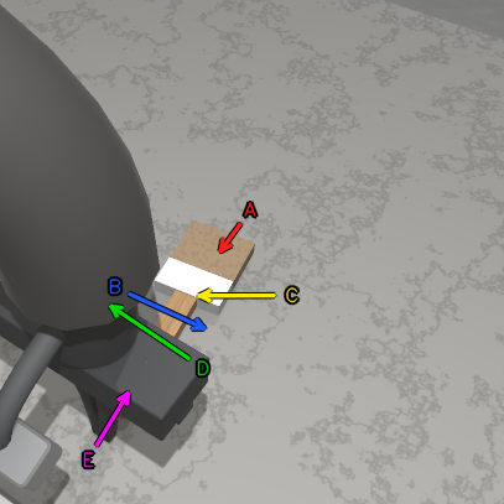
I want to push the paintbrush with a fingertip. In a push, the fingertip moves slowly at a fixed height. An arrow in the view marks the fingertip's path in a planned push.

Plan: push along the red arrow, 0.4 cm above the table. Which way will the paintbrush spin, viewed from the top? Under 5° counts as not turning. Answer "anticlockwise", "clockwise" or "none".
none
